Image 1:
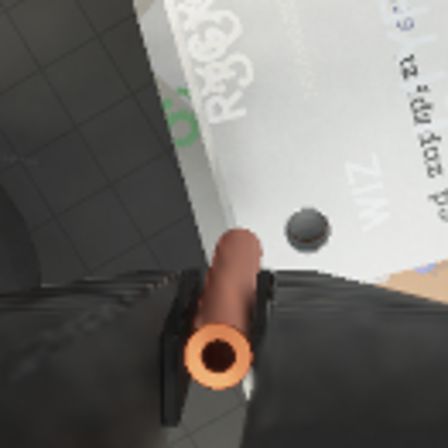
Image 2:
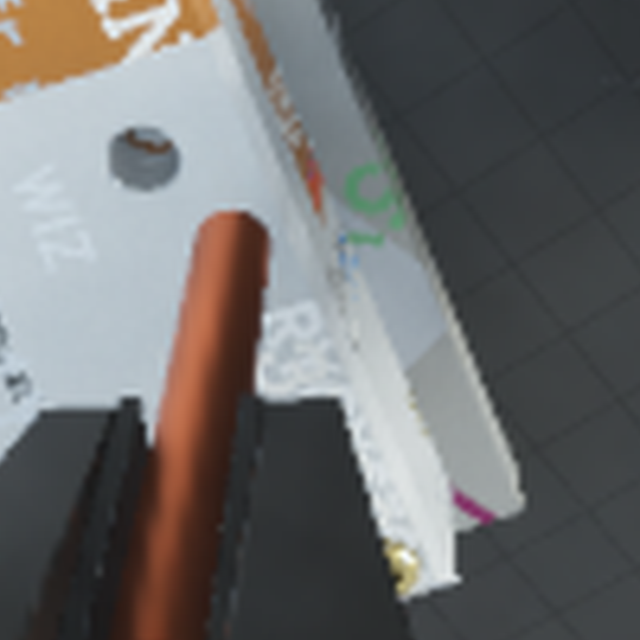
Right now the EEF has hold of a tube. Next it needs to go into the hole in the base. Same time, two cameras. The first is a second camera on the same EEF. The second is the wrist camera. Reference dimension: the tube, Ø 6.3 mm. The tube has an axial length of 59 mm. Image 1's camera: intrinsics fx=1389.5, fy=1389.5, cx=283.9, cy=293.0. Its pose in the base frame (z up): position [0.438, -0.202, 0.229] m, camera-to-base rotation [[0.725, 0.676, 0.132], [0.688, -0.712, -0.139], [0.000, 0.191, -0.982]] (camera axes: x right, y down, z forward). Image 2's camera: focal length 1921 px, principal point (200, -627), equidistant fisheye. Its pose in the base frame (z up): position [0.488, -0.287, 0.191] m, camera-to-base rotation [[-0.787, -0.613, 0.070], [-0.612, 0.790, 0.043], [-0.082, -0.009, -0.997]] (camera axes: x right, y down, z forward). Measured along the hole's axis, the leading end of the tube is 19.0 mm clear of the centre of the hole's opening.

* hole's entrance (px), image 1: (307, 230)
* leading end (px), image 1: (239, 251)
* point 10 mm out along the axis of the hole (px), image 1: (308, 241)
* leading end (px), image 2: (232, 244)
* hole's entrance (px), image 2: (142, 160)
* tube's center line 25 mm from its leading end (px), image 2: (208, 394)
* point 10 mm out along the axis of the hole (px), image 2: (129, 204)
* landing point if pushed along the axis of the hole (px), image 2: (246, 154)
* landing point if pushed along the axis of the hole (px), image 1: (243, 230)
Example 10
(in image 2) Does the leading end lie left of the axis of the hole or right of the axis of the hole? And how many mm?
9.0 mm right
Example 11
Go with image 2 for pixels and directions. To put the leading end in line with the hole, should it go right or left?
left
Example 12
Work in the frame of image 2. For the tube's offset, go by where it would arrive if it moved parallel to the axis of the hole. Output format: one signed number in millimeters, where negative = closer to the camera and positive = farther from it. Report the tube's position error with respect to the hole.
-2.7
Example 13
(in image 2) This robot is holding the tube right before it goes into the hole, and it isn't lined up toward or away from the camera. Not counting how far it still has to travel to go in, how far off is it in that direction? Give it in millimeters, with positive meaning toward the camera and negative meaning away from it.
+2.7 mm
